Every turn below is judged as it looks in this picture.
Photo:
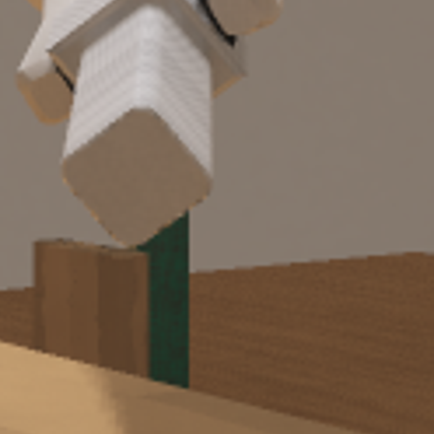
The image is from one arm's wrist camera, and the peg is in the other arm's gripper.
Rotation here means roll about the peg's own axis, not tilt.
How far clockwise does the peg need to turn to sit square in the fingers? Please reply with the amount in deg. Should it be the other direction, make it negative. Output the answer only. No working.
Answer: 9
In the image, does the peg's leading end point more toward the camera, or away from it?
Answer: toward
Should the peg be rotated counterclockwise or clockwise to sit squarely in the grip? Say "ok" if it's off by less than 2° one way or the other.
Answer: clockwise
